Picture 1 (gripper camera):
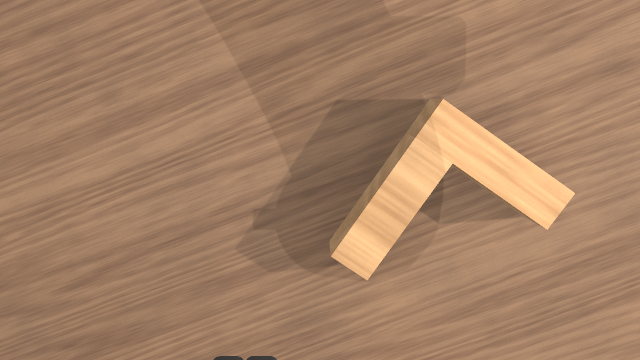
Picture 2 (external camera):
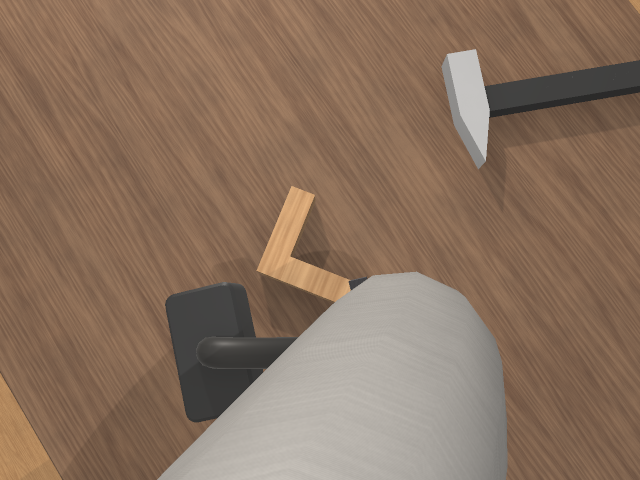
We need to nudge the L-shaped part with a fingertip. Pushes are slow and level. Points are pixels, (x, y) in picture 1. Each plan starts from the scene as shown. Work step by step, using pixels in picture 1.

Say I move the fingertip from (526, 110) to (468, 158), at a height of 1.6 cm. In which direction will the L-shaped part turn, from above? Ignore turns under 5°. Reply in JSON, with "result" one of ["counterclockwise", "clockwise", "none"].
Center of mass: (439, 182)
The line of the push goes through the center of mass.
That leaves almost no lever to turn it.
Answer: {"result": "none"}

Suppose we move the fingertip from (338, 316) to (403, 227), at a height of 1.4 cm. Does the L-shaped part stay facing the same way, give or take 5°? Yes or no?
Center of mass: (439, 182)
Looking along the push, its line passes 0.1 cm left of the center of mass.
That leaves almost no lever to turn it.
Answer: Yes

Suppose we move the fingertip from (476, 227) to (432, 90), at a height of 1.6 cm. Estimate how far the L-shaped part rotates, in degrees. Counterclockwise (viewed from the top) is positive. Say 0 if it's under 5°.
Center of mass: (439, 182)
Looking along the push, its line passes 1.2 cm right of the center of mass.
Pushing on the right turns it counterclockwise.
Answer: 37
